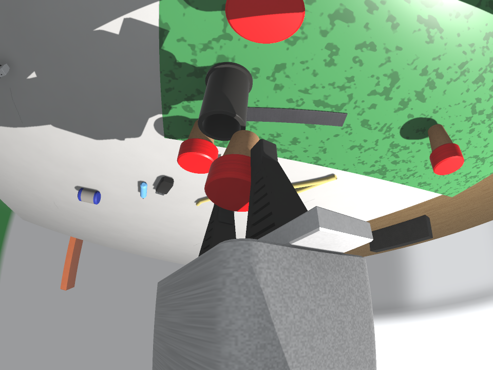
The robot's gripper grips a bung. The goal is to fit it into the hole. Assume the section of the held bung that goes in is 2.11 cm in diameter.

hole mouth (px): (221, 126)
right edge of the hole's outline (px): (240, 129)
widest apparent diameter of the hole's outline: 38 px
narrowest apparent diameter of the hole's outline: 24 px
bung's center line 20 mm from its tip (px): (240, 167)
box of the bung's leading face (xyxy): [231, 130, 259, 151]
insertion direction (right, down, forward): [0.06, -0.89, 0.44]
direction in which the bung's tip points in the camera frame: [0.13, -0.79, 0.59]
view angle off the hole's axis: 51°
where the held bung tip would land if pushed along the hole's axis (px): (246, 134)

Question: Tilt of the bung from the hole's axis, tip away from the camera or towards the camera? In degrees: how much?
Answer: 10° away

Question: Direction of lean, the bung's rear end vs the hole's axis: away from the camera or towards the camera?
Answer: towards

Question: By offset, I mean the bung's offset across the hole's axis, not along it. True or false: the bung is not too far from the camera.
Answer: False

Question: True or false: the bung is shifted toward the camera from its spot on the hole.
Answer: False

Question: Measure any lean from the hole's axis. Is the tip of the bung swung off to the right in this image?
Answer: Yes.

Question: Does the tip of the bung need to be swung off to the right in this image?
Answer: No.
